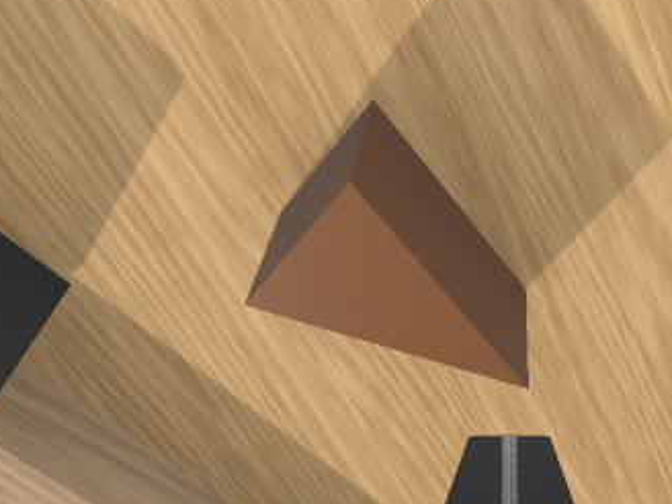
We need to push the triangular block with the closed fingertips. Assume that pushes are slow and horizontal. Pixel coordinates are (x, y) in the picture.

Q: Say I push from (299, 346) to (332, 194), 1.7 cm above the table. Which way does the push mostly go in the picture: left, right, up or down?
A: up

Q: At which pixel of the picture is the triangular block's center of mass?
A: (387, 246)

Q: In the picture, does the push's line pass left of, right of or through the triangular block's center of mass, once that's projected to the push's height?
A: Left of it

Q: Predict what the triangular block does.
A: It slides, and turns clockwise by about 50° (seen from above).
